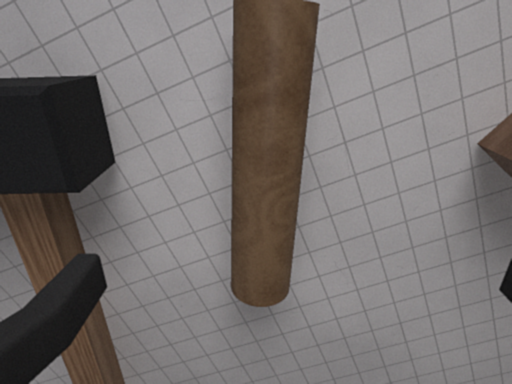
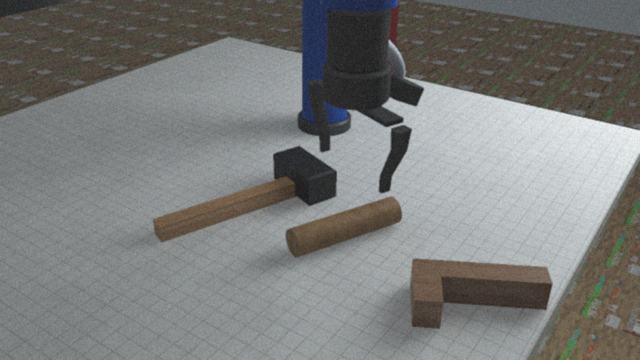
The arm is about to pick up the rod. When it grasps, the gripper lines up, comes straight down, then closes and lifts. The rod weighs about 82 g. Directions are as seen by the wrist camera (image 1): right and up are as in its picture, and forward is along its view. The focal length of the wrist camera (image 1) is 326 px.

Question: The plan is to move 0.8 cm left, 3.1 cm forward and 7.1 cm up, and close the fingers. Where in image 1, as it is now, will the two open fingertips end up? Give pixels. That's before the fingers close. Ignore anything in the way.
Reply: [122, 58] and [419, 57]

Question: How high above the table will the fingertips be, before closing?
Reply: 4.0 cm

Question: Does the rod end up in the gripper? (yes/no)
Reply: no

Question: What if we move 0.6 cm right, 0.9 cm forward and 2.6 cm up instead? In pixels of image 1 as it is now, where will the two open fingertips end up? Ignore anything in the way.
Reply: [136, 177] and [500, 178]

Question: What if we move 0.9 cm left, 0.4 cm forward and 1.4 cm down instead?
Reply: [79, 317] and [464, 320]

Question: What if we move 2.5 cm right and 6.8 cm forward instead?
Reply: [222, 237] and [448, 238]
